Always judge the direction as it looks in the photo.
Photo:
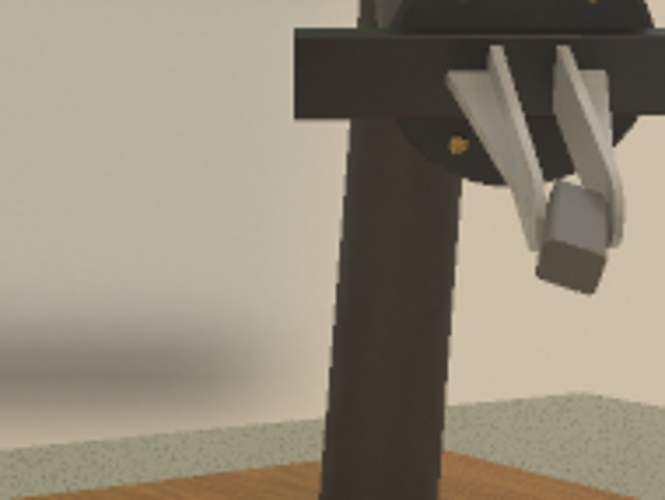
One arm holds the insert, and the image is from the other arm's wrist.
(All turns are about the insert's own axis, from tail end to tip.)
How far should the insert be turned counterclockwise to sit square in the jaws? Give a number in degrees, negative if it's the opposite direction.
17
